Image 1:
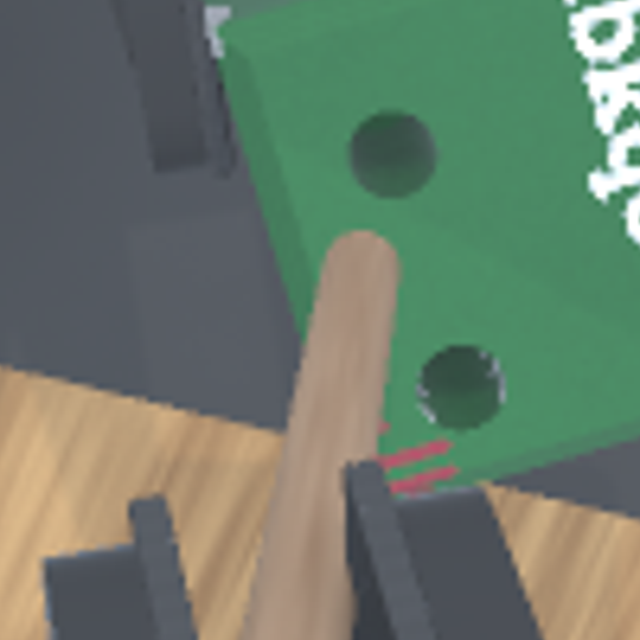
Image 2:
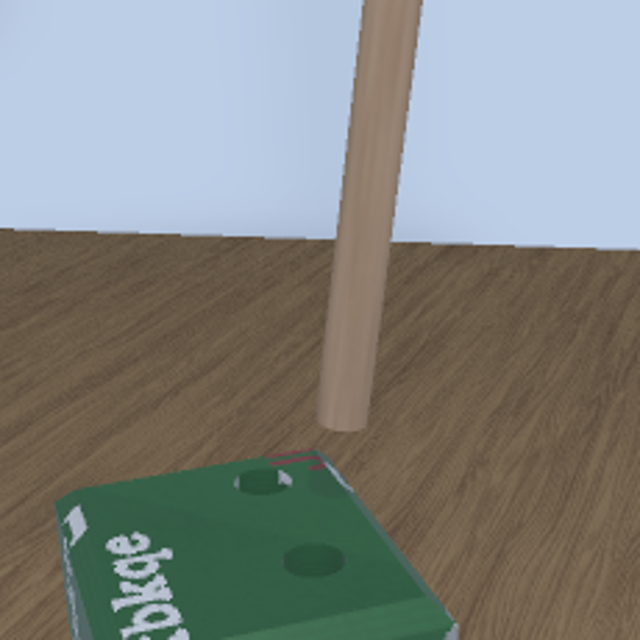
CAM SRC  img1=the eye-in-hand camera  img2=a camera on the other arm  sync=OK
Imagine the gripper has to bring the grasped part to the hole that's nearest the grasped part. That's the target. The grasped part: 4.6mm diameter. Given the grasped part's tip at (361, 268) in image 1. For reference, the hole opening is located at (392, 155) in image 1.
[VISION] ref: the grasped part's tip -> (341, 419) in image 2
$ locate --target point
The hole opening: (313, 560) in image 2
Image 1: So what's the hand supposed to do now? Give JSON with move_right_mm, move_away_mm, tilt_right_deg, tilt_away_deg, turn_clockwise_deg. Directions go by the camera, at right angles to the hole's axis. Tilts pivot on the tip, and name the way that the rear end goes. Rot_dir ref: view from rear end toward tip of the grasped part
{"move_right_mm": 3.8, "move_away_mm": -2.5, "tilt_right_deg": 7, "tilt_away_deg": 4, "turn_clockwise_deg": 0}
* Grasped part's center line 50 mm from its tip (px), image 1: (301, 609)
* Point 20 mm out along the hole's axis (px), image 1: (426, 253)
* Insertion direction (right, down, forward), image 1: [-0.04, -0.12, 0.99]
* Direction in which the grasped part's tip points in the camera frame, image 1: [0.10, -0.09, 0.99]
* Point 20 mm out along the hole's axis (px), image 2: (305, 351)
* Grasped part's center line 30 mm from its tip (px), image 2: (383, 79)
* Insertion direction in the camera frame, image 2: [0.05, 0.93, 0.36]
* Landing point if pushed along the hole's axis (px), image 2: (344, 539)
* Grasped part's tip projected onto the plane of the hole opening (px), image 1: (345, 209)
